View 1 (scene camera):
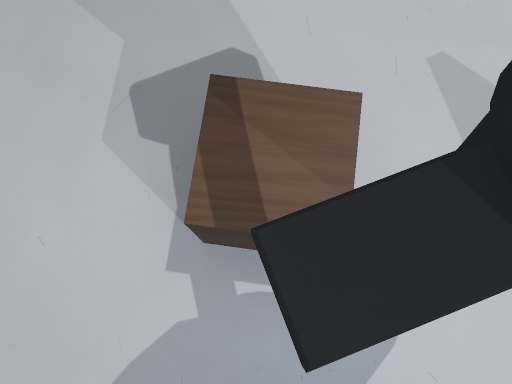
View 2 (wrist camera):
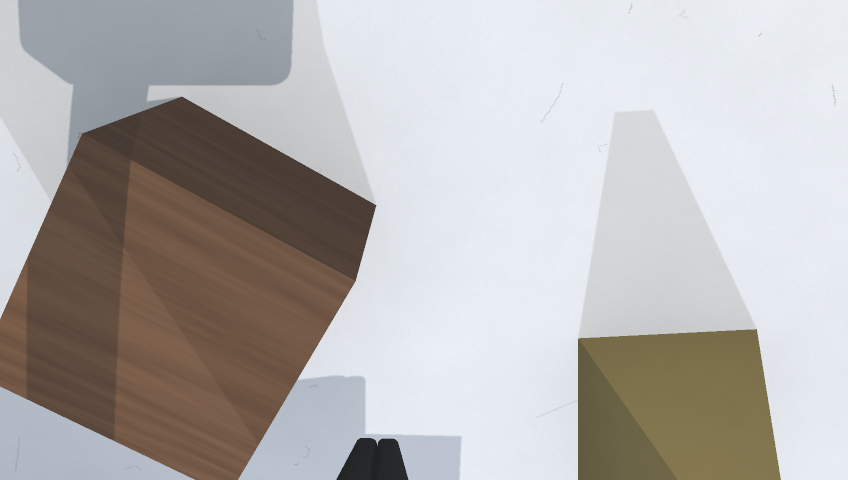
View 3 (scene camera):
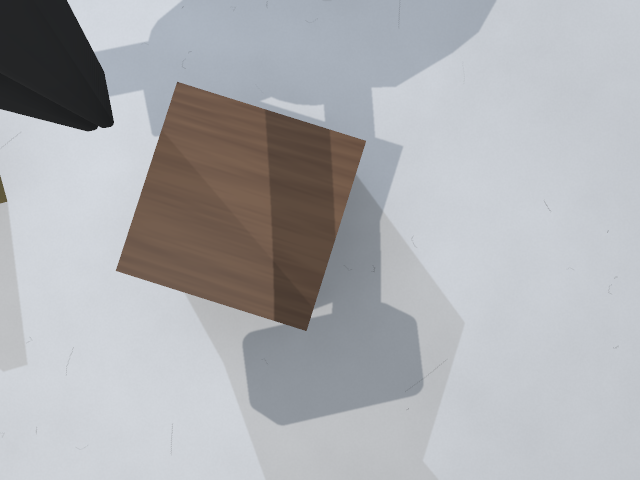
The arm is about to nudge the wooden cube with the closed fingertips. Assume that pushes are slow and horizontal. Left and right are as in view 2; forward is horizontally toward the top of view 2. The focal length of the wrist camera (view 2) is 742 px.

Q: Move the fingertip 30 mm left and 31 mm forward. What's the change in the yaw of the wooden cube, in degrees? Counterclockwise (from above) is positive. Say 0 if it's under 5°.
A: 0
